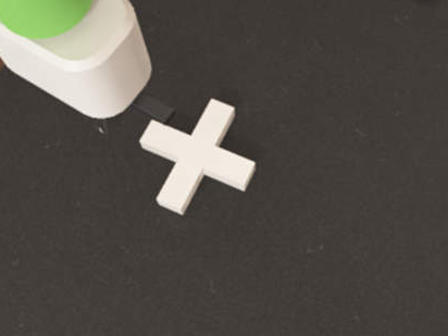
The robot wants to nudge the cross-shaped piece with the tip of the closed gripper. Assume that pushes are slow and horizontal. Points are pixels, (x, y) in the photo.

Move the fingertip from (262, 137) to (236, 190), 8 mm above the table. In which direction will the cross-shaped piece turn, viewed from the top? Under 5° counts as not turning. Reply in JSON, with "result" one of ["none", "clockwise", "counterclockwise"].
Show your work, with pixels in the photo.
In the photo, it goes mostly down.
The center of mass is at (197, 155).
The push's line passes right of the center of mass.
Pushing down, right of the center of mass, turns it clockwise.
Answer: {"result": "clockwise"}
